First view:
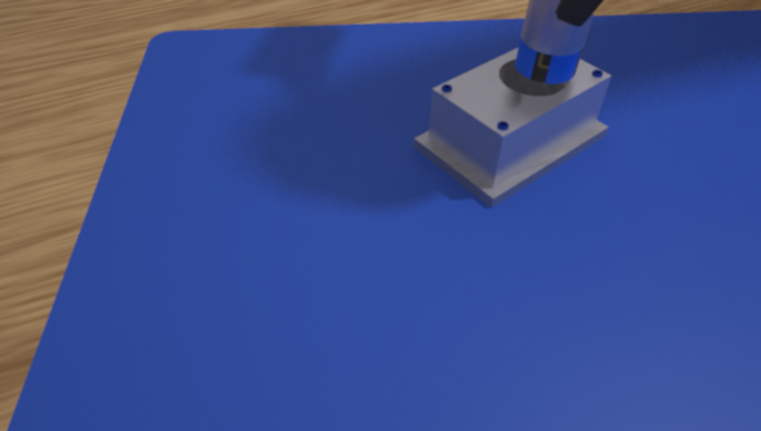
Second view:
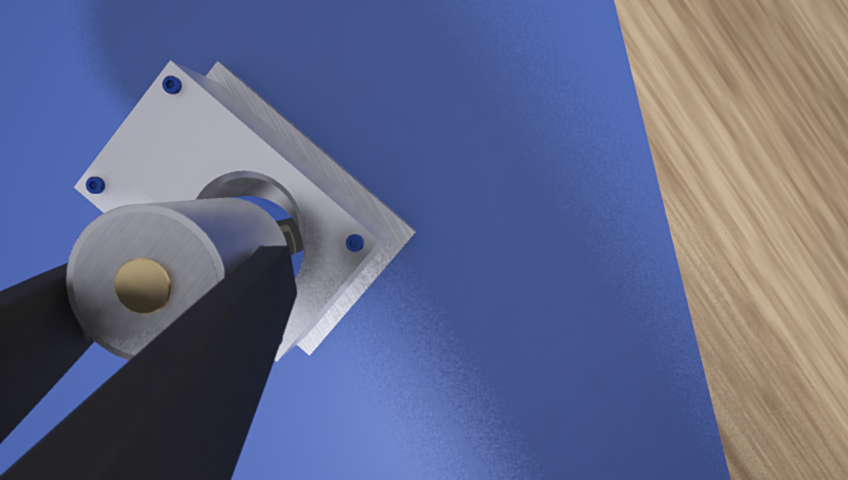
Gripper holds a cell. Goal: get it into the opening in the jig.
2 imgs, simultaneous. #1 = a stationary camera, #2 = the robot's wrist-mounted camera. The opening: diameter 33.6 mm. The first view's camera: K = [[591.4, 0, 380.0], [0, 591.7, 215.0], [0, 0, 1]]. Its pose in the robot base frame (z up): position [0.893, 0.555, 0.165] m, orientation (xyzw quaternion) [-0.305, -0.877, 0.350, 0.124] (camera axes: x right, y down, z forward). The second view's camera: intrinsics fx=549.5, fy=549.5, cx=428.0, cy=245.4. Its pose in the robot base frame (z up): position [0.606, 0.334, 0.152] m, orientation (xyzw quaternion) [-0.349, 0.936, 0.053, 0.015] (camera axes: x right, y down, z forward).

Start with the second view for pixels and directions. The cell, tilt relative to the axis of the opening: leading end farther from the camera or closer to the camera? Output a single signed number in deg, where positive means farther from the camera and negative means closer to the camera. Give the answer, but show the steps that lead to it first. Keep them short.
Leading end at (251, 249)
50 mm back along its center line: (172, 276)
If it were straight, that would be at (164, 270)
The difference has a component of 6.1 px closer to the camera
At about 4.33 px/mm, that's 6.1 / 4.33 = 1.4 mm
Its tail end leans asin(1.4 / 50) = 2° that way, so its leading end points farther from the camera
Answer: 2

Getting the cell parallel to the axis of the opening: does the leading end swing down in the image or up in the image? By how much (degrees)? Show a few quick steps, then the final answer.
Leading end at (251, 249)
50 mm back along its center line: (172, 276)
If it were straight, that would be at (164, 270)
The difference has a component of 7.5 px down in the image
At about 4.52 px/mm, that's 7.5 / 4.52 = 1.7 mm
Its tail end leans asin(1.7 / 50) = 2° that way, so its leading end points up in the image
Answer: 2° down

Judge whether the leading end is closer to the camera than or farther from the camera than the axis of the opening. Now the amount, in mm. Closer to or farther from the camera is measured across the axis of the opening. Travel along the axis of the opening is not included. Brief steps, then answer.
The second view: leading end at (251, 249), opening at (245, 230)
The first view: leading end at (544, 67), opening at (533, 76)
Let g be the gap along the axis, d the offset away from the second view's camera, and s the offset downward in the second view
s ≈ 6.2 mm
In the second view it looks -0.7 mm out along the axis: 0.38 g + 0.92 d - 0.04 s = -0.7
In the first view it looks 5.5 mm out along the axis: 0.85 g - 0.51 d + 0.16 s = 5.5
Solving: g = 4.0 mm, d = -2.1 mm
Answer: 2.1 mm closer
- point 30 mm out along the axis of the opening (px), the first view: (544, 26)
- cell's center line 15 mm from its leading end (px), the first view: (551, 42)
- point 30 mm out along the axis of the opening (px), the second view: (200, 236)
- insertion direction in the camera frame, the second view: [0.07, -0.09, 0.99]
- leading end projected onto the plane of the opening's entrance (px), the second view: (256, 247)
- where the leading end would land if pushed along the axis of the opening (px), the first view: (543, 74)

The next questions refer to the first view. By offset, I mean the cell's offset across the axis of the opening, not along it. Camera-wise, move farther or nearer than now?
Nearer
